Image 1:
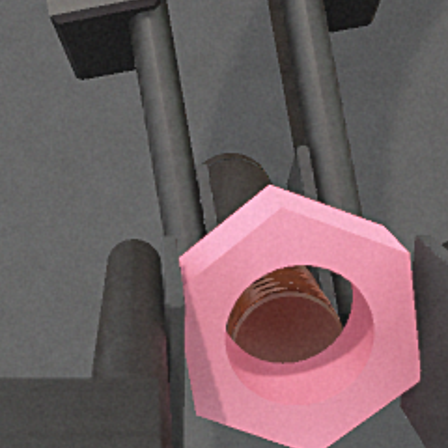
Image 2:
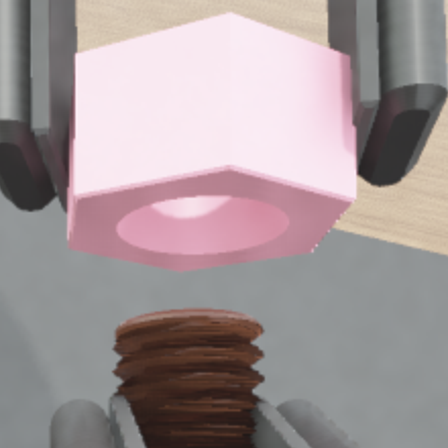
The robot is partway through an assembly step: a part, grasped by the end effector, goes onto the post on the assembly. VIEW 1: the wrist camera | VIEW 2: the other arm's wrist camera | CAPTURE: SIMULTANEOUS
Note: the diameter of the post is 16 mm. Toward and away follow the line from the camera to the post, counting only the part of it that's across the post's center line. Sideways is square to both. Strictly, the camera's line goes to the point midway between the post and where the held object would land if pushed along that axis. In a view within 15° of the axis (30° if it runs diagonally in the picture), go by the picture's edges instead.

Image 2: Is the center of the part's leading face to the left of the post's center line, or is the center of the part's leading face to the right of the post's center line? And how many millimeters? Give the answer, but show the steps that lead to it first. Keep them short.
Leading end at (201,227), post at (187,326)
Gap along the axis ≈ 7.6 mm
Pushed straight on, it lands at (202,303)
Its miss has a component of 15.9 px to the right
Scale that way ≈ 10.0 px/mm
Offset = 15.9 / 10.0 = 1.6 mm
Final answer: 1.6 mm right

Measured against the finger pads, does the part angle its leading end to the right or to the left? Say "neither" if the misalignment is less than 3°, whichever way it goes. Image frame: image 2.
neither

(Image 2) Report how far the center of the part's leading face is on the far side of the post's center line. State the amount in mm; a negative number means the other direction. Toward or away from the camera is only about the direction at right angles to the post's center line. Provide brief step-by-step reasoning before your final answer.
Image 2: leading end at (201,227), post at (187,326)
Image 1: leading end at (285,301), post at (288,347)
Let g be the gap along the axis, d the offset away from image 2's camera, and s the offset to the right in image 2
s ≈ 1.6 mm
In image 2 it looks 9.5 mm out along the axis: 0.97 g - 0.24 d = 9.5
In image 1 it looks -5.5 mm out along the axis: 0.36 g + 0.87 d - 0.34 s = -5.5
Solving: g = 7.6 mm, d = -8.8 mm
Final answer: -8.8
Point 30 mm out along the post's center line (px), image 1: (325,442)
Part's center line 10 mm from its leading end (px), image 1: (295,326)
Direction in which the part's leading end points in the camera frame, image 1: [0.03, -0.34, 0.94]
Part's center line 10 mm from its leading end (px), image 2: (201,128)
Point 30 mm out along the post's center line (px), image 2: (183,53)
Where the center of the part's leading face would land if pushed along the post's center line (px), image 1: (278,284)
